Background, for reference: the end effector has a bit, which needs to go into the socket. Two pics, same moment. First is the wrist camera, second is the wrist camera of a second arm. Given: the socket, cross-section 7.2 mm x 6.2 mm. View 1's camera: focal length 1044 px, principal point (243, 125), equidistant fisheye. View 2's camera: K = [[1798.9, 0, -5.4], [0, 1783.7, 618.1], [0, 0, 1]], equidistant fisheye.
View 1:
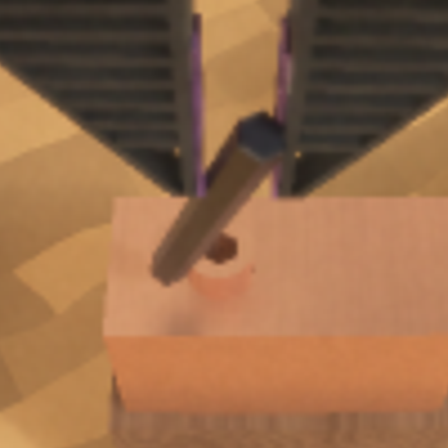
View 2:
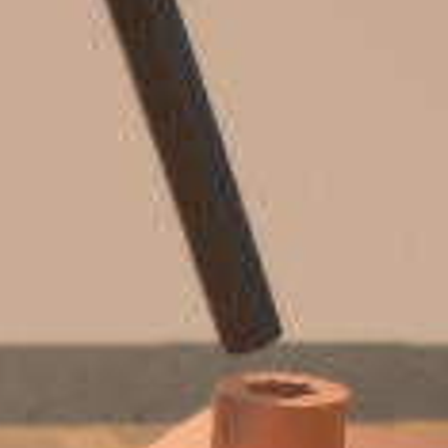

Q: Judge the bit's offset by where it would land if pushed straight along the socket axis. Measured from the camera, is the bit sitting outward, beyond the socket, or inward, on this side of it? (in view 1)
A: Inward

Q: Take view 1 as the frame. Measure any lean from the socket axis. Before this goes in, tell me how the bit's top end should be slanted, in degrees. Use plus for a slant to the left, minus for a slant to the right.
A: +12°

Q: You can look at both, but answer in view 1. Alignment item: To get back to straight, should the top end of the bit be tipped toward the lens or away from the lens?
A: The top end should be tipped 17° away from the lens.

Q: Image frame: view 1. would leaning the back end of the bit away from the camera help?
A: yes

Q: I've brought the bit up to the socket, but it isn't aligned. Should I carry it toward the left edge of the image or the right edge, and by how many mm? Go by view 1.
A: The right edge, 9.4 mm
